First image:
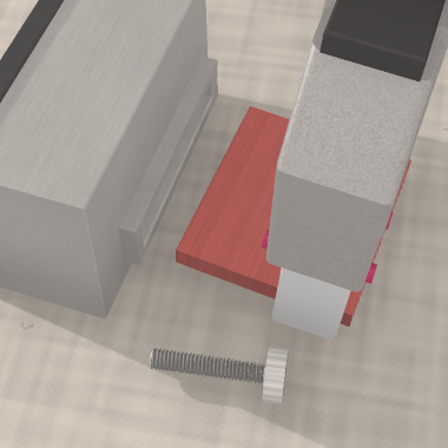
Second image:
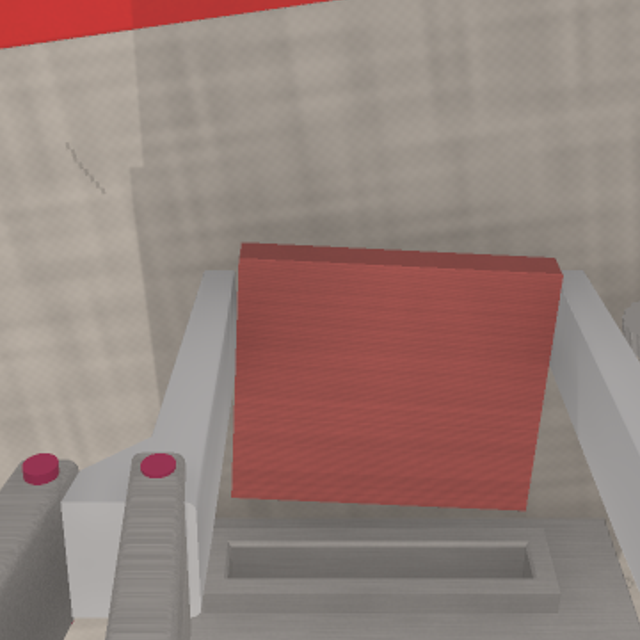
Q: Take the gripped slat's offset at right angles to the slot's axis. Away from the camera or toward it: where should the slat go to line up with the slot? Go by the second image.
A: Toward it
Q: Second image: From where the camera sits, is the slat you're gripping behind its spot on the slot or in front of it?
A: Behind
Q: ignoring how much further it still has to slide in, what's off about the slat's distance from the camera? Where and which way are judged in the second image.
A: it's too far
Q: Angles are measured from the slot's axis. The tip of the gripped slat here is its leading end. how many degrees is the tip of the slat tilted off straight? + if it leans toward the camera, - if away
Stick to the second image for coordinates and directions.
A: +3°
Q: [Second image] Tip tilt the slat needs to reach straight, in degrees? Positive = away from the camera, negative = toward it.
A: +3°
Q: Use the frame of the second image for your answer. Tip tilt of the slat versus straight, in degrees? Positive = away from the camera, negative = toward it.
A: -3°
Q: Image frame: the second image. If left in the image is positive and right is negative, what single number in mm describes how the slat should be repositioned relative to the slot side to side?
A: -0.7 mm
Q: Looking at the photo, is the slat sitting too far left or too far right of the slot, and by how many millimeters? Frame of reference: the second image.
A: Too far left, 0.7 mm
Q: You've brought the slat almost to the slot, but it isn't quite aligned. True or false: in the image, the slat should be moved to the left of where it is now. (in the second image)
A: False
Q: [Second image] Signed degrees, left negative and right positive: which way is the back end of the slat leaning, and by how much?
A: +3°
